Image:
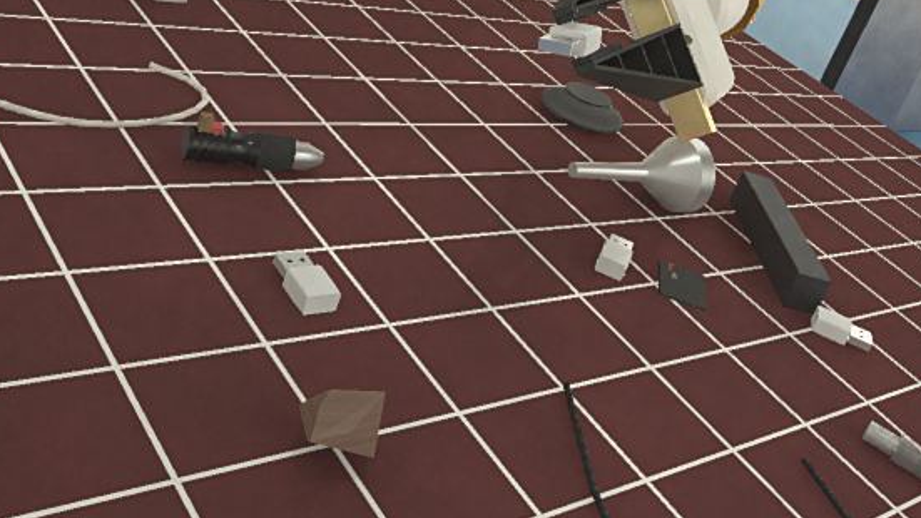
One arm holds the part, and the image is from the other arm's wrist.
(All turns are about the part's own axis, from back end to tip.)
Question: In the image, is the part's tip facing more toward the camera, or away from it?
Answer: Toward
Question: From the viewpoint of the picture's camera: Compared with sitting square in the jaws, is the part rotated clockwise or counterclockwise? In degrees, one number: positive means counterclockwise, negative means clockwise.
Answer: -30
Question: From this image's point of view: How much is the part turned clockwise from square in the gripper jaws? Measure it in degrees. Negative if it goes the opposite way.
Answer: 30
